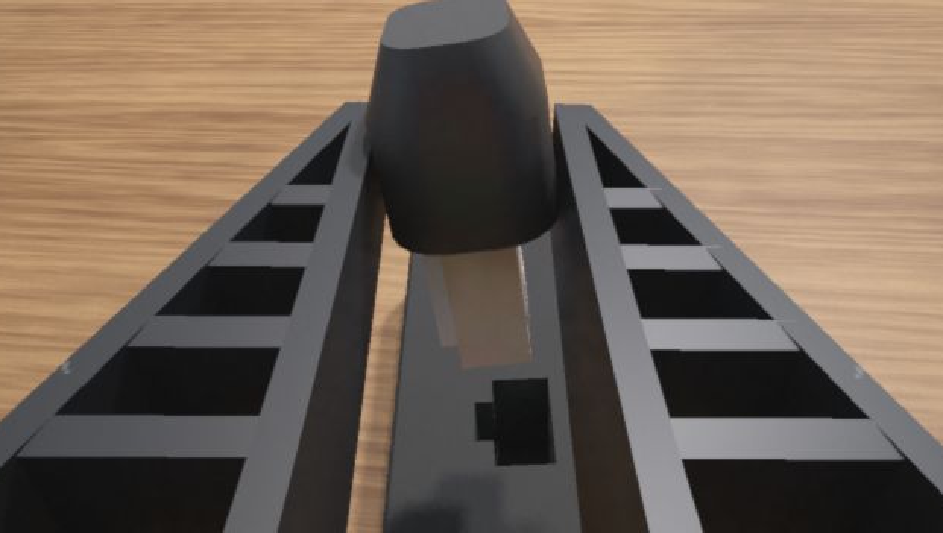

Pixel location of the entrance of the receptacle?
(522, 419)
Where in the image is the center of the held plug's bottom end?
(496, 325)
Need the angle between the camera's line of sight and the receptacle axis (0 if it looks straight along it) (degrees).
36°
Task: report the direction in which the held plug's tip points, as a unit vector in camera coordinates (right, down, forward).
[0.14, 0.86, 0.49]
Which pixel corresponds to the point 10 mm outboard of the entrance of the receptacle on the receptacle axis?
(519, 364)
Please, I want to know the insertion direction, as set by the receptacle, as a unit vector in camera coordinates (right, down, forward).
[0.06, 0.81, 0.58]
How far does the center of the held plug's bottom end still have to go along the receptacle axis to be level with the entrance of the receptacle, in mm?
19.6 mm
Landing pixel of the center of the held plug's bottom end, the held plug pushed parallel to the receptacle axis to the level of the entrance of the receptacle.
(504, 441)
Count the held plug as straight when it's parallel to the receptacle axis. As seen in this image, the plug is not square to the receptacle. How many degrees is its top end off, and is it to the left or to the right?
4 degrees, to the left
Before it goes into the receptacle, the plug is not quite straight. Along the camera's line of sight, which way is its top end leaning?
Away from the camera
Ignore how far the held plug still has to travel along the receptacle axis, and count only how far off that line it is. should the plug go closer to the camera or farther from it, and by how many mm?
farther from the camera, 2.9 mm
